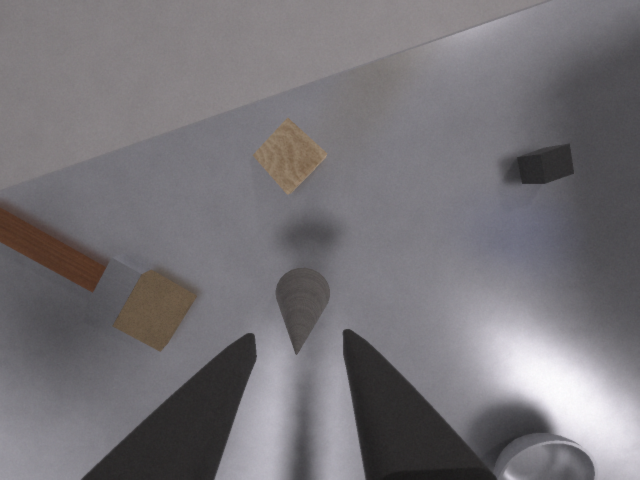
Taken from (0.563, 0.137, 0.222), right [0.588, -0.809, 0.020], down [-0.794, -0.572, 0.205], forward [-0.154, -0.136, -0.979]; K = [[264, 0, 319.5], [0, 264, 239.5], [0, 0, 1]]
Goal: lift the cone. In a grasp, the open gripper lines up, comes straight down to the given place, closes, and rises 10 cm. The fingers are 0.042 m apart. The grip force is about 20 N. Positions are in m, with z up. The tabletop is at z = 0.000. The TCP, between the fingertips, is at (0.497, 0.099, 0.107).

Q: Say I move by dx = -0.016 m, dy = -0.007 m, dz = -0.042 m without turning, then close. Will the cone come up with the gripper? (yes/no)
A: yes
